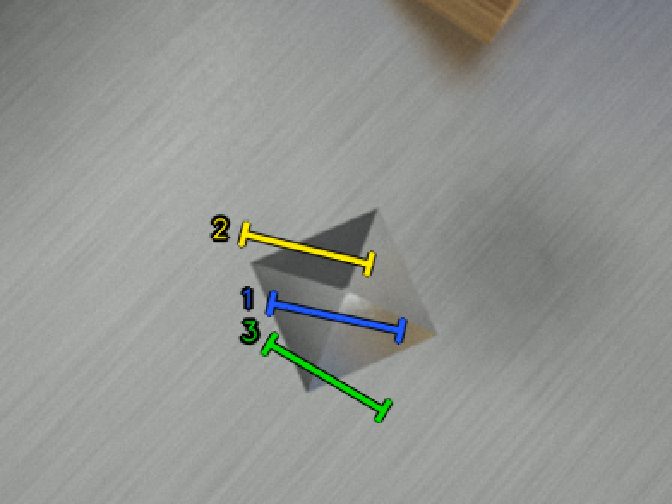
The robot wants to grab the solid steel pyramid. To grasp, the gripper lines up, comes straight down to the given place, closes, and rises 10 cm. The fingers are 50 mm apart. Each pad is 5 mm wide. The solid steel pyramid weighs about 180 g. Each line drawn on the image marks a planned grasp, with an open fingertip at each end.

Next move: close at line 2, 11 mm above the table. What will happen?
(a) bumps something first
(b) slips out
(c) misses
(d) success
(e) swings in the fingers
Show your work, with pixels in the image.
Open fingertips: (244, 234) and (369, 264)
Way in: a finger hits the solid steel pyramid at (368, 268).
Answer: a
